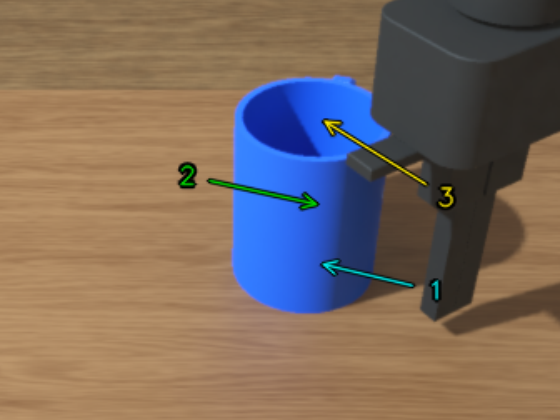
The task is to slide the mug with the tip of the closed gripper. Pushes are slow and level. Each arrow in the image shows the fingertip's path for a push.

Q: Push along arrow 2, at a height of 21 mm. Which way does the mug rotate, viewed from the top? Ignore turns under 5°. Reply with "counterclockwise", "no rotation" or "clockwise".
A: clockwise
